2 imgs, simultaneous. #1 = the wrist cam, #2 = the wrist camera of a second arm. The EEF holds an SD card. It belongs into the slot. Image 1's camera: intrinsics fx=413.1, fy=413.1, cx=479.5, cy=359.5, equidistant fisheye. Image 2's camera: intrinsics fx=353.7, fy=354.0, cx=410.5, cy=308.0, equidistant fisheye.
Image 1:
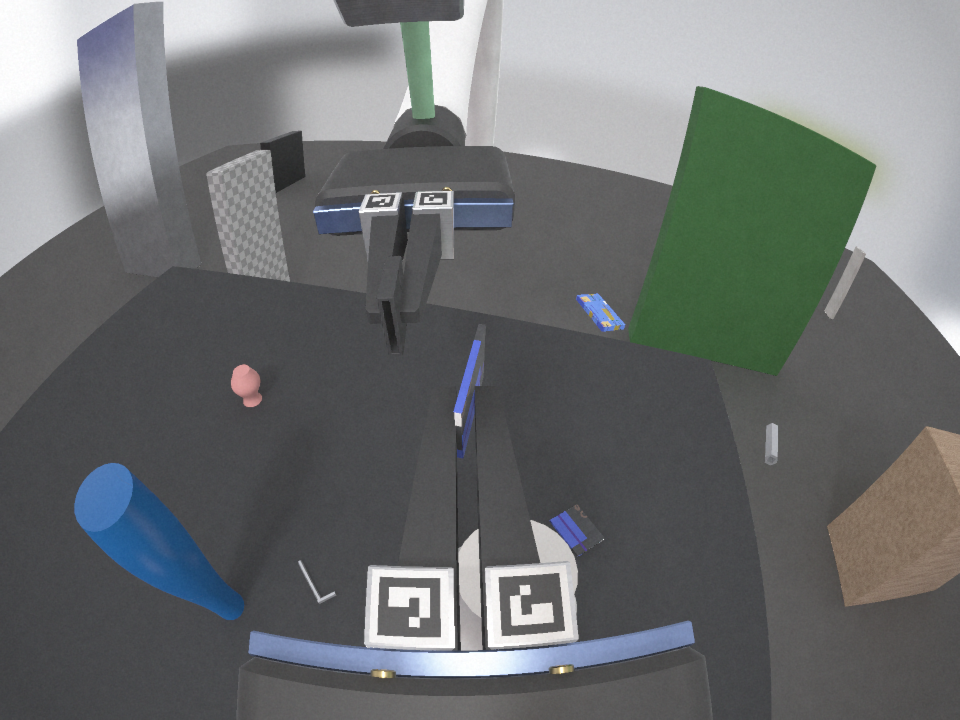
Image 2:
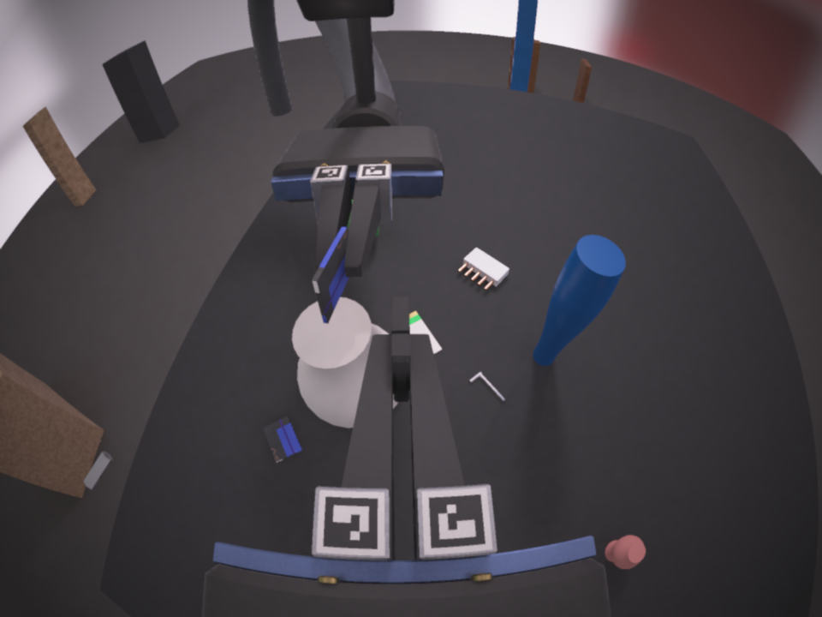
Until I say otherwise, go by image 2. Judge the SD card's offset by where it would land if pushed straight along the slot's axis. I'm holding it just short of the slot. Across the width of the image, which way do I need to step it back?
To the right.
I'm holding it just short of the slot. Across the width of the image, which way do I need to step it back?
To the right.
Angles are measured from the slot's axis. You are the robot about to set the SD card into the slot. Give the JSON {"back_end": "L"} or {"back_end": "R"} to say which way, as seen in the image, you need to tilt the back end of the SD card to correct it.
{"back_end": "L"}
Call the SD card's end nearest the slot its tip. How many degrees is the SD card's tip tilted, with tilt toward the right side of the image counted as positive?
-12.8°
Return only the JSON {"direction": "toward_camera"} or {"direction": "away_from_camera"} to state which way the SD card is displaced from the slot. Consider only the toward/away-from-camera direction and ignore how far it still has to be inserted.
{"direction": "away_from_camera"}
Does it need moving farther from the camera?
No.
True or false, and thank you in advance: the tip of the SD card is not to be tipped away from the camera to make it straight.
True
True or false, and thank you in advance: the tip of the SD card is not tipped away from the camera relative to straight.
False
